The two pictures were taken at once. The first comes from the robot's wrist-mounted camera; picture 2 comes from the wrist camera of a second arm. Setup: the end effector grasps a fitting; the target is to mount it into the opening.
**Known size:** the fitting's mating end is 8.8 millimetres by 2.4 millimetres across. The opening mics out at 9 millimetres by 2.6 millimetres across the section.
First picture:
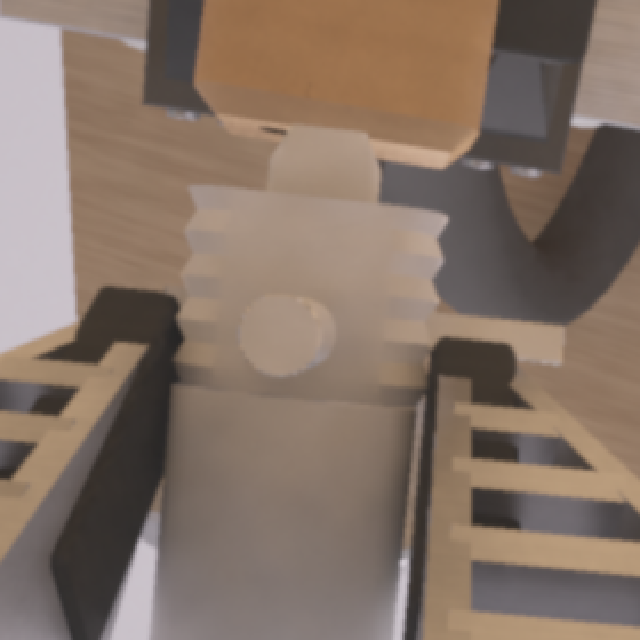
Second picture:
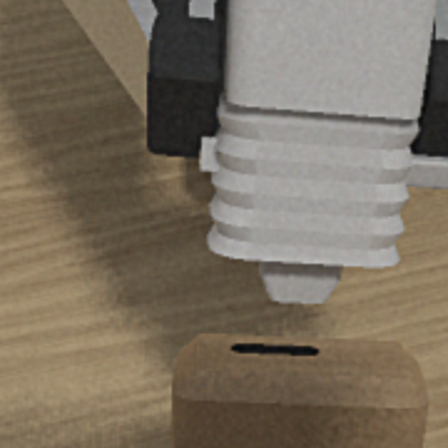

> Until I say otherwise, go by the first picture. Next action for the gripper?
Tilt the fitting's tail end 2° left, pivoting on its tip. Turn it 4° clockwise, as seen from its tail end. Shift the fitting 1.7 mm left and 11.1 mm away from the camera. Then push it straight in.
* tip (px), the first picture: (329,130)
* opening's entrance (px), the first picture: (308,136)
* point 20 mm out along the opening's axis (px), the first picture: (278,353)
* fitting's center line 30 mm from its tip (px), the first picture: (292,501)
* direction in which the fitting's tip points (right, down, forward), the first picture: [0.11, -0.99, -0.05]
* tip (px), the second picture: (297,300)
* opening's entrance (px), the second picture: (275,349)
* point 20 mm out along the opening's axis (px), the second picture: (285,145)
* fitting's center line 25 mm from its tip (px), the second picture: (323,56)
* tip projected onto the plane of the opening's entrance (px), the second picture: (297,310)
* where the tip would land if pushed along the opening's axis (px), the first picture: (331,114)
